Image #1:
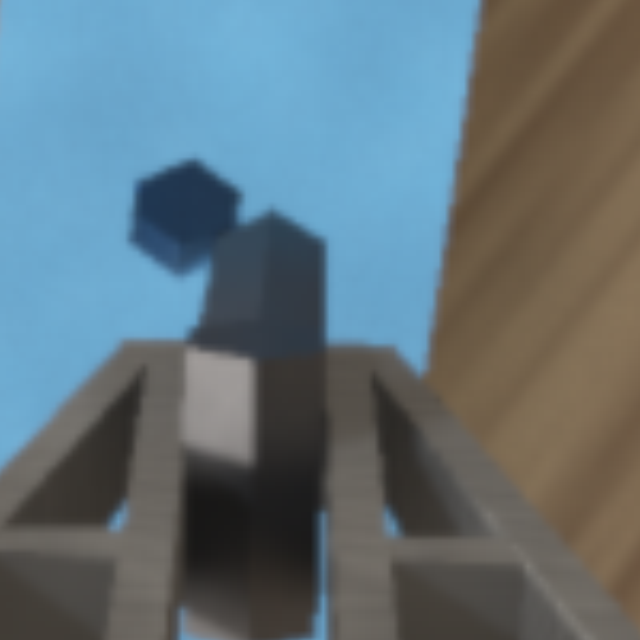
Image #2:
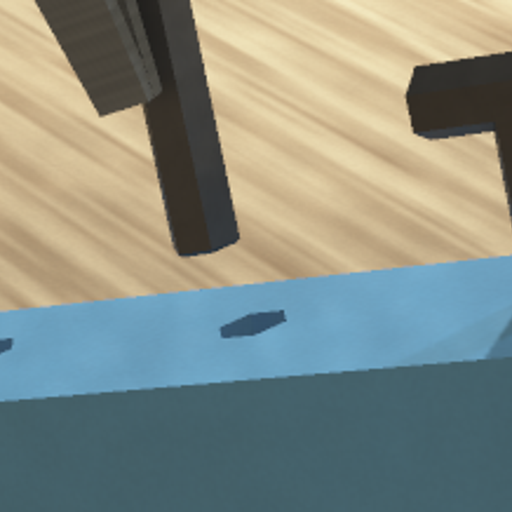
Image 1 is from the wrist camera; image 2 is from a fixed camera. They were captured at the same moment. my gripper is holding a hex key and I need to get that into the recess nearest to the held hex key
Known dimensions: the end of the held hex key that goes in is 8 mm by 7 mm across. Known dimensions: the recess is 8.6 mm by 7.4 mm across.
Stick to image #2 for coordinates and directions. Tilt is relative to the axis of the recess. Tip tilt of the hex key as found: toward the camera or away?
As found, the tip is tilted 2° toward the camera.

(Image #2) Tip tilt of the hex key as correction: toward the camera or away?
As correction, the tip should be tilted 2° away from the camera.

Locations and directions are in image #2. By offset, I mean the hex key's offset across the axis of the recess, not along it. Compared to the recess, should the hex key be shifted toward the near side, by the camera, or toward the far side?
Toward the far side, 4.7 mm.

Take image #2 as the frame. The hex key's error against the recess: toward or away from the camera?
Toward

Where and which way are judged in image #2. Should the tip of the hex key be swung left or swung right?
It should be swung right.

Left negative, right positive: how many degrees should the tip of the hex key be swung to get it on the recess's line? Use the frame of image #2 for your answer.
2°

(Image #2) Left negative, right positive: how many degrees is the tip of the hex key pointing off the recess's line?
-2°

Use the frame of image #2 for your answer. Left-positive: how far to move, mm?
-2.8 mm

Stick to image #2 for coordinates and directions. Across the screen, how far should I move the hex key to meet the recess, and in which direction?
2.8 mm to the right
